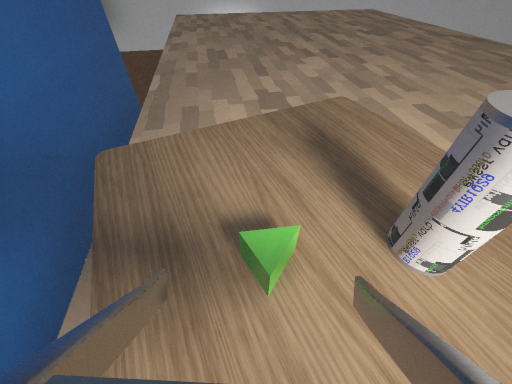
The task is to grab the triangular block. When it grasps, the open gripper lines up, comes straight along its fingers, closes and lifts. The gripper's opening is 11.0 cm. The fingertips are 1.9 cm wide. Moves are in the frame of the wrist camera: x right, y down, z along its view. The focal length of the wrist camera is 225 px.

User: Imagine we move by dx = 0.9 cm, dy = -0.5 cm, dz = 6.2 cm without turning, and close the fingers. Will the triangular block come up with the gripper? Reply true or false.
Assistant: true

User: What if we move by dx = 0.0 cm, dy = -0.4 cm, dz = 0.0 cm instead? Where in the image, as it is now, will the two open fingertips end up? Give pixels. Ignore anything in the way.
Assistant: (167, 276) and (353, 284)

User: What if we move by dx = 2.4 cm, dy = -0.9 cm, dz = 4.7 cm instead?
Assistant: (220, 248) and (358, 253)
